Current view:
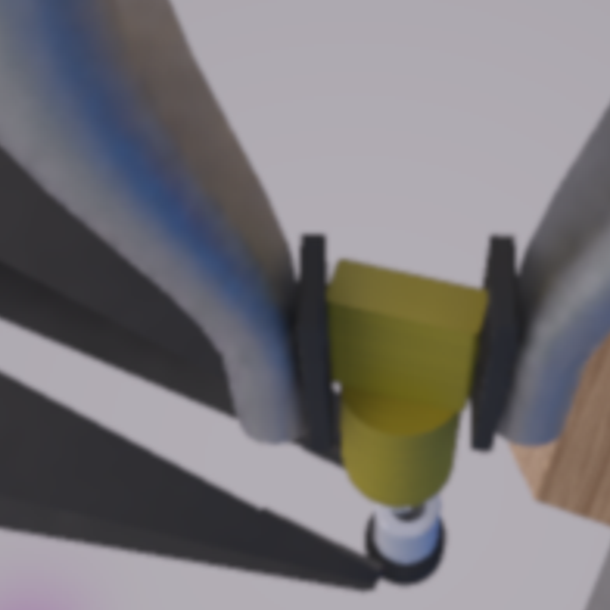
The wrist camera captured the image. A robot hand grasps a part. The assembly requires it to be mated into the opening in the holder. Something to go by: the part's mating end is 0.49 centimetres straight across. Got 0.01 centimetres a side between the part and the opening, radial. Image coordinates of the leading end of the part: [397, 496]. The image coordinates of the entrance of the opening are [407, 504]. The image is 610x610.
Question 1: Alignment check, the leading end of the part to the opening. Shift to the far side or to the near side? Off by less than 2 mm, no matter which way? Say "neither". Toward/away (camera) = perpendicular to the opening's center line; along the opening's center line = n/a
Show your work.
Leading end at [397, 496], opening at [407, 504]
Gap along the axis ≈ 2.9 mm
Pushed straight in, it lands at [396, 502]
Its miss has a component of 0.5 px to the far side
Scale that way ≈ 7.2 px/mm
Offset = 0.5 / 7.2 = 0.1 mm
So: neither
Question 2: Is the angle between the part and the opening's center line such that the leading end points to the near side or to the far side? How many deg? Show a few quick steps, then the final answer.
If it were straight, the part would be seen about 18° from end-on
It's seen about 22° from end-on
Its rear end leans 22 - 18 = 4° to the far side, so its leading end points to the near side
So: Near side, 4°
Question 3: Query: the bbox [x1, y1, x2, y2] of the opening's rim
[388, 485, 427, 522]
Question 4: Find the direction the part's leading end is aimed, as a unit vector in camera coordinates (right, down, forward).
[0.01, 0.39, 0.92]
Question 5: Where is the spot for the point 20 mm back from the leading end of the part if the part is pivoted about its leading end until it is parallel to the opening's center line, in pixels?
[399, 443]
